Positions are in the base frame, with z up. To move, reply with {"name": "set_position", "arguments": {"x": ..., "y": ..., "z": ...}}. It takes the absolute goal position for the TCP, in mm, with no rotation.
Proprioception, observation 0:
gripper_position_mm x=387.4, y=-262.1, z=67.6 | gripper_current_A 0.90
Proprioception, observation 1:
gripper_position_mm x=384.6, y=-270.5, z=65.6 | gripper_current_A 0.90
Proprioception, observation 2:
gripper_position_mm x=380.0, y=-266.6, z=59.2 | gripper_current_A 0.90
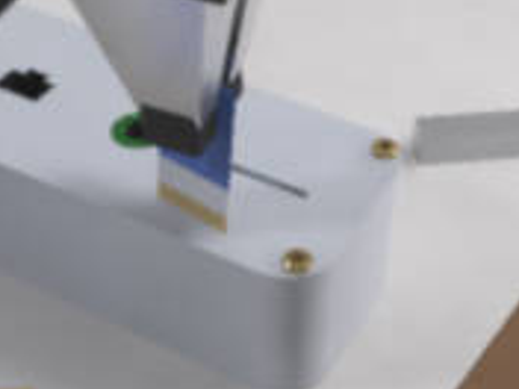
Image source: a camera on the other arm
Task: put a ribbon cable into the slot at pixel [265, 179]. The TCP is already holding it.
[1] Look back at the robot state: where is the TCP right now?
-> x=380.0, y=-266.6, z=59.2

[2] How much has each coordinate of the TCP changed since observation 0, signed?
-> x=-7.4, y=-4.5, z=-8.4
